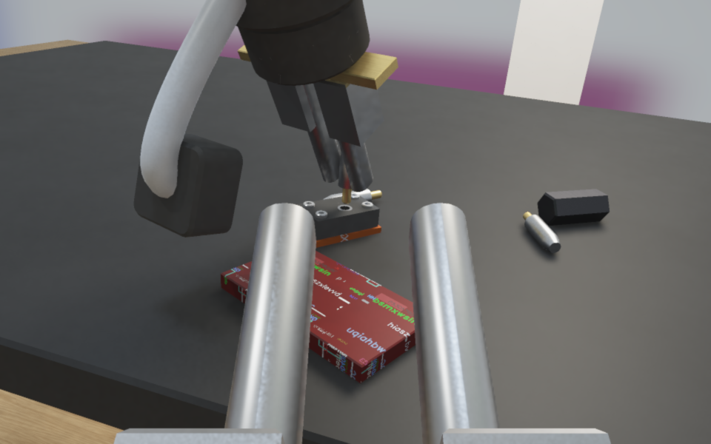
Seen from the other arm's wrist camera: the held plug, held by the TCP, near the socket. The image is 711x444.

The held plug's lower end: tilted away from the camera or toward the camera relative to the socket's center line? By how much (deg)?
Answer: toward, 1 degree
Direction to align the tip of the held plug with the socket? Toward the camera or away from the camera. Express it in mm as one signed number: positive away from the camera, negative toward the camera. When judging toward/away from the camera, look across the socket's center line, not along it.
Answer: -1.6
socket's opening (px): [344, 208]
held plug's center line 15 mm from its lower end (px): [347, 179]
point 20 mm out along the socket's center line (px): [347, 176]
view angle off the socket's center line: 66 degrees
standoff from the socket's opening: 2.8 mm
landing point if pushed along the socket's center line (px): [345, 206]
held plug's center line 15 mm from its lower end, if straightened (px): [347, 179]
